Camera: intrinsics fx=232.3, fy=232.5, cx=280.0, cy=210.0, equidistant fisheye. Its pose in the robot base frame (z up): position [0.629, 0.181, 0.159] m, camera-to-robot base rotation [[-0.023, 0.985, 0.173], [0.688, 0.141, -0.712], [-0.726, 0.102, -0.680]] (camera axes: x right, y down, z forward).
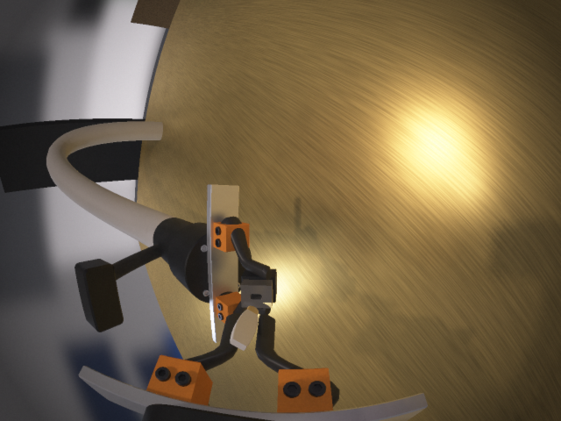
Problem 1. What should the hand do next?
Swing the held component's tail end 5° away from the viewer, pivoting on its tip. Turn it 30° anticlockwise, as seen from its tail end. Move the held component 1 mm to the left and 2 mm toward the viewer. Then slide it straight in.
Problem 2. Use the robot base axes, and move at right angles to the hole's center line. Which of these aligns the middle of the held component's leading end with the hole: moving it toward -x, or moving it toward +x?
-x
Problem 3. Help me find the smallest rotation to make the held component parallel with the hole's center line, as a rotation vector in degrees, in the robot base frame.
[0, 4, -4]
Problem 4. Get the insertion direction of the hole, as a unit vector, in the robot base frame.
[0.14, -0.70, -0.70]
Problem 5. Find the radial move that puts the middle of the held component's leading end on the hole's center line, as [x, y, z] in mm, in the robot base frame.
[-2.1, -0.3, -0.1]
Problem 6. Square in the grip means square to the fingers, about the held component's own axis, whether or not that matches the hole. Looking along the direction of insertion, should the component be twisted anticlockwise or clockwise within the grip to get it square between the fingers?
anticlockwise
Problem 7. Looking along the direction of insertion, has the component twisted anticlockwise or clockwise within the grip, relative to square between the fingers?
clockwise
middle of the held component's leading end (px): (254, 307)
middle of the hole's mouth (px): (256, 296)
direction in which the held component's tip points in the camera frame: [0.03, 0.06, 1.00]
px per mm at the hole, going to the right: 1.9
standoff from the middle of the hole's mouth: 9 mm
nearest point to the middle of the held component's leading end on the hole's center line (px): (253, 303)
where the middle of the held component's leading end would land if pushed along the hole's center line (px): (256, 300)
